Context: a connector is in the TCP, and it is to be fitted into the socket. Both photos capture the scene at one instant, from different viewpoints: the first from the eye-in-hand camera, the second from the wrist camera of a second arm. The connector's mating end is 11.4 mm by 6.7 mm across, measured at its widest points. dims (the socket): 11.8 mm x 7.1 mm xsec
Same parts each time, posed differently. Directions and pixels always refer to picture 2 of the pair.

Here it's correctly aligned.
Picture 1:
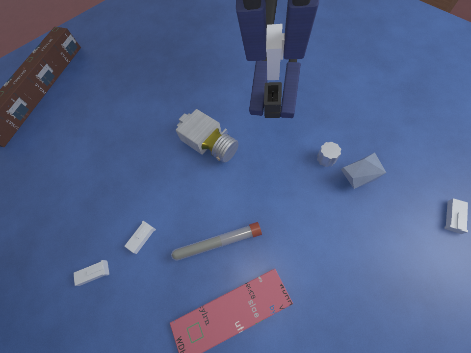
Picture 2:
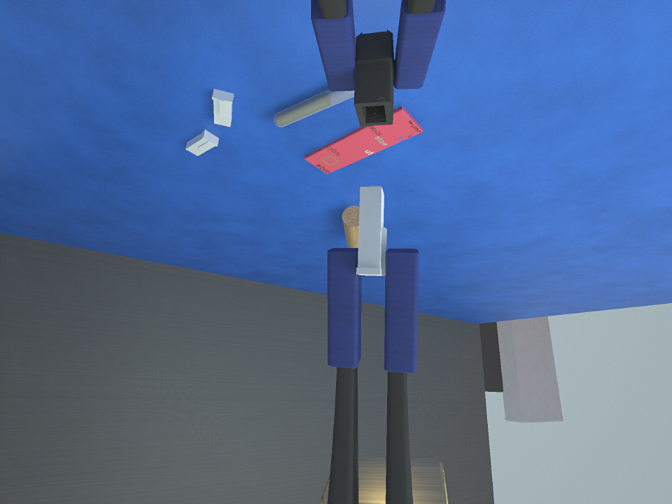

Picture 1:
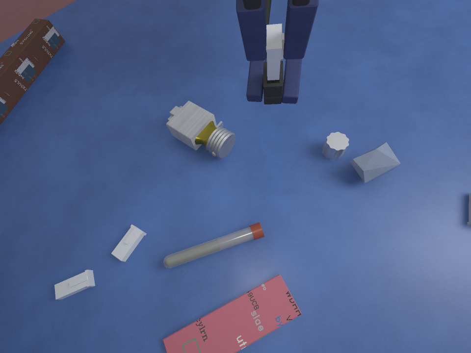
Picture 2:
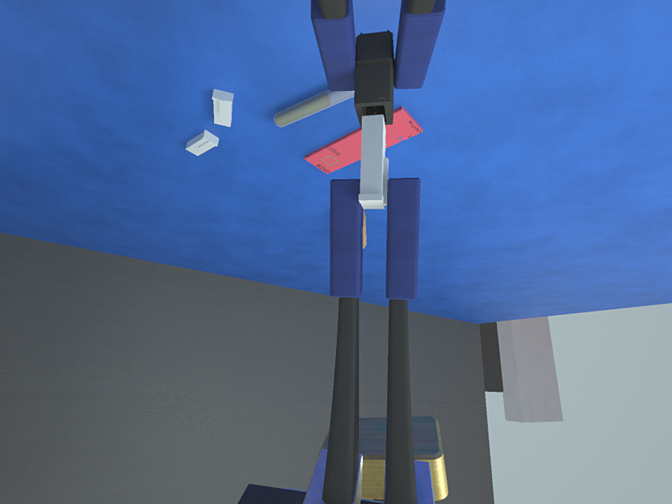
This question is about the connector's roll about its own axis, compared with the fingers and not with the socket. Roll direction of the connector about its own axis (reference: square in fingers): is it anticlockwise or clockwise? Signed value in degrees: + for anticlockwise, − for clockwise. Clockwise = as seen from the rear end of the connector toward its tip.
2
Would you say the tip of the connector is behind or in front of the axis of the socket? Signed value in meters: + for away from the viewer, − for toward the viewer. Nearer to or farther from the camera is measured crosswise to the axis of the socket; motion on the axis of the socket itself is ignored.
0.0001
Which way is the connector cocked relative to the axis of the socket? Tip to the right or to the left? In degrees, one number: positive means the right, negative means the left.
0
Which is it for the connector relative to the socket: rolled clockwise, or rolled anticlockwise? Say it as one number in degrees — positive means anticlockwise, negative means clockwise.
0

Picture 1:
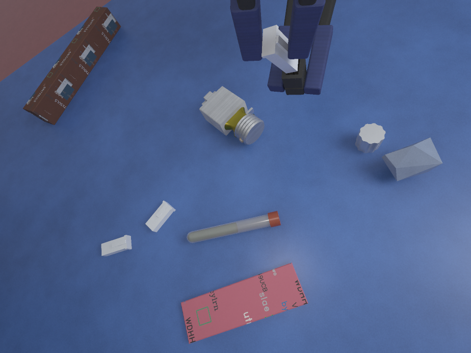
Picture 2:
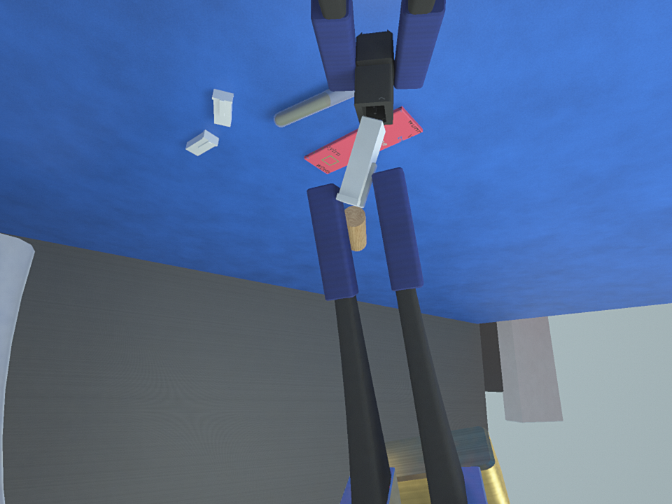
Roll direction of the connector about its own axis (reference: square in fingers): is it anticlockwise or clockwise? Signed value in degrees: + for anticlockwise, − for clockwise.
-2
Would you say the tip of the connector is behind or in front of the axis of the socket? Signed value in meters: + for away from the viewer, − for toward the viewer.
0.0001
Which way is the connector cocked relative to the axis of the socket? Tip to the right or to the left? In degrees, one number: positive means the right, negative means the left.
16
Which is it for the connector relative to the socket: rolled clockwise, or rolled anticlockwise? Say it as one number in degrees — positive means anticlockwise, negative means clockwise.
0

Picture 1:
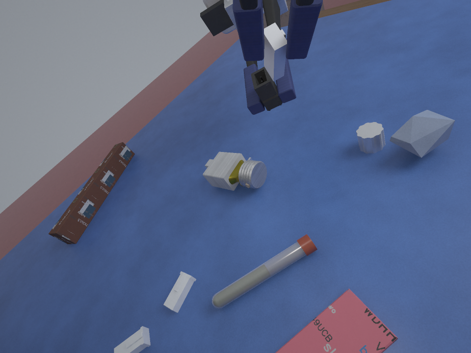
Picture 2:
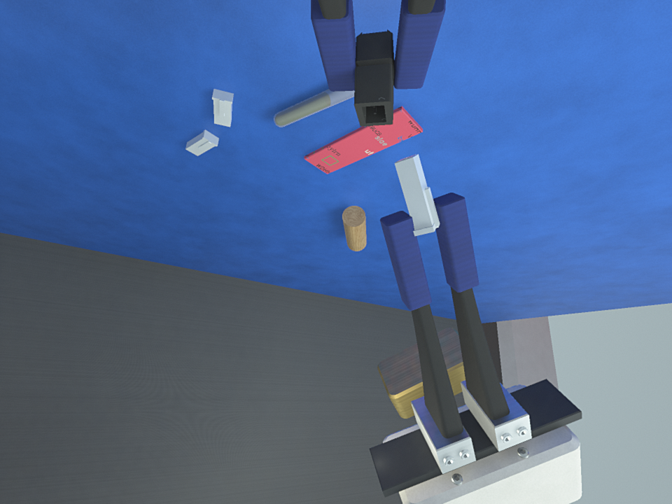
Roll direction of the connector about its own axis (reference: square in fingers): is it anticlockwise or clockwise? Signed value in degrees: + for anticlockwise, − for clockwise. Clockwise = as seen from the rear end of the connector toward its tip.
30
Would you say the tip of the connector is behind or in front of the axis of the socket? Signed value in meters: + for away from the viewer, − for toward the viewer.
0.0135
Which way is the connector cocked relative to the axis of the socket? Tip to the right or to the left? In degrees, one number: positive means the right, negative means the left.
-18
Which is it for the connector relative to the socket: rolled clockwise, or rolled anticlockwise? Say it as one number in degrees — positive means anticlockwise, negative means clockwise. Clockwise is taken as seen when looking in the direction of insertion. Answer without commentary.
14

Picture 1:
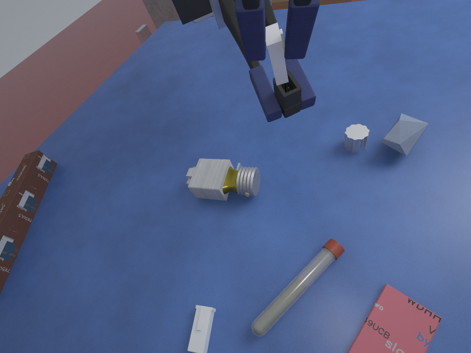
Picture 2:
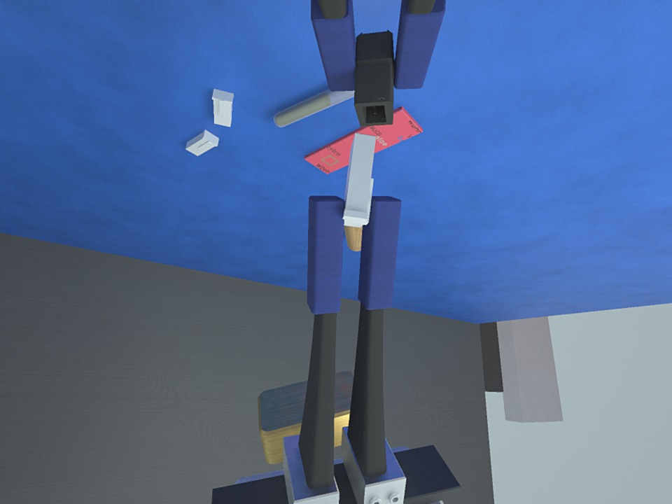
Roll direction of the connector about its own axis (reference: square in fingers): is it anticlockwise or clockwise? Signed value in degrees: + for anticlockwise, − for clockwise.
10
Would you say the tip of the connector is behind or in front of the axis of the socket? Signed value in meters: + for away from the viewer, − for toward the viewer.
0.0012
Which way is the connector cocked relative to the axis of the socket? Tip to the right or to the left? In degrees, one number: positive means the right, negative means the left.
5
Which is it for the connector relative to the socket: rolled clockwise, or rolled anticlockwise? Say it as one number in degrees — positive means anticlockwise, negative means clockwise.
-16

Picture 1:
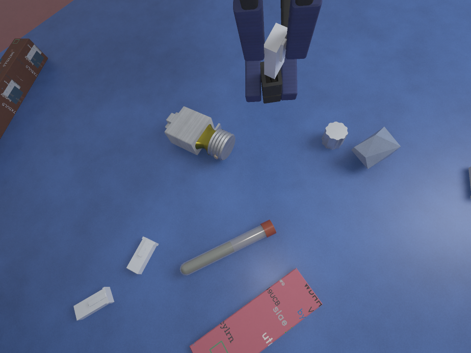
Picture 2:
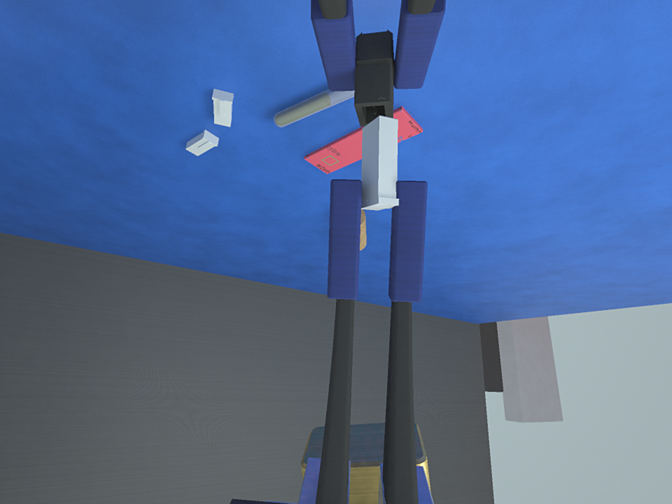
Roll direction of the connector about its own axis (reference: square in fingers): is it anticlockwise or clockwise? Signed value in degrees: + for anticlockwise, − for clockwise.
-27
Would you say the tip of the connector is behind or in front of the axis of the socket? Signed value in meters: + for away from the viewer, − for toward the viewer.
-0.0008
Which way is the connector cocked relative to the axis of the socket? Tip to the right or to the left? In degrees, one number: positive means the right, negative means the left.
-1
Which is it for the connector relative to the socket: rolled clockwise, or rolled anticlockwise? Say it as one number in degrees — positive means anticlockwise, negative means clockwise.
-35
